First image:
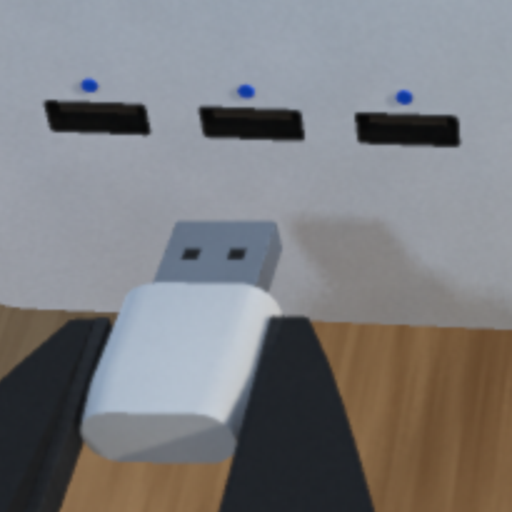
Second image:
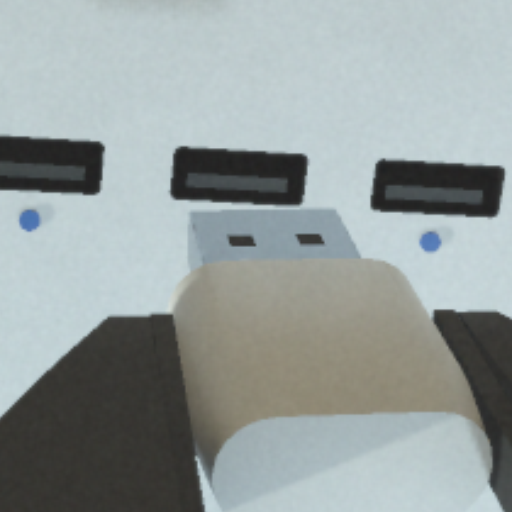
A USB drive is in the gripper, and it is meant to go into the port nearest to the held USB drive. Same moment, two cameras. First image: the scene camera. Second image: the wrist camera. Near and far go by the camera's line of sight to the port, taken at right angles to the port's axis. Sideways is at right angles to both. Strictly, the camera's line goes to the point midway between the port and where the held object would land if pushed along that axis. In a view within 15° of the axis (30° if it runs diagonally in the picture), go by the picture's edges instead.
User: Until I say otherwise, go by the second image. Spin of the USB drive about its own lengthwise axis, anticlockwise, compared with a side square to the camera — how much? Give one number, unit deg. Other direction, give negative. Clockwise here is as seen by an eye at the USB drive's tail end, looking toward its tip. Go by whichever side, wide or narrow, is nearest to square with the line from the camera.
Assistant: -22.1
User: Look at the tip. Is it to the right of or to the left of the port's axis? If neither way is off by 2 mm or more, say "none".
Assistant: none
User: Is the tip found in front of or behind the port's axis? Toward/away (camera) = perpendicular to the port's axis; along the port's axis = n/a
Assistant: in front
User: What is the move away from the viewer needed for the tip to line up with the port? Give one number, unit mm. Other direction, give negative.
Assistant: 1.8
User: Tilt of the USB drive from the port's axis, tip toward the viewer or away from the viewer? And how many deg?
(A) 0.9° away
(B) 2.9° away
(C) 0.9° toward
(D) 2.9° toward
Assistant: D
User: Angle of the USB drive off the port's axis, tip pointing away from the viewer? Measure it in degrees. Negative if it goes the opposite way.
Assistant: -2.9
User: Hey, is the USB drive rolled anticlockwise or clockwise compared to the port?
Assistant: anticlockwise
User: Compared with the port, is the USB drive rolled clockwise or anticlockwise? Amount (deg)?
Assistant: anticlockwise, 3.9°
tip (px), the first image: (229, 234)
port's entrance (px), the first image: (251, 123)
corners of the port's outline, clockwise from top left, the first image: (197, 105), (301, 109), (305, 141), (203, 137)
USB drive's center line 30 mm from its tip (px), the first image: (160, 432)
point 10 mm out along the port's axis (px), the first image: (234, 180)
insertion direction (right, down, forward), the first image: [0.06, -0.62, 0.78]
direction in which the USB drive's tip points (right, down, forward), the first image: [0.08, -0.58, 0.81]
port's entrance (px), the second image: (239, 176)
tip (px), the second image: (261, 234)
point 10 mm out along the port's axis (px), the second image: (255, 217)
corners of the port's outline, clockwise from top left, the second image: (174, 146), (309, 154), (302, 207), (169, 199)
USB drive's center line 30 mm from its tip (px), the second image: (350, 463)
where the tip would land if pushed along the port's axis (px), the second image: (232, 160)
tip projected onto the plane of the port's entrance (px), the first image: (259, 133)
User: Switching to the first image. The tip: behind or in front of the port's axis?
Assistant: behind
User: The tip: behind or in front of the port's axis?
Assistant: behind
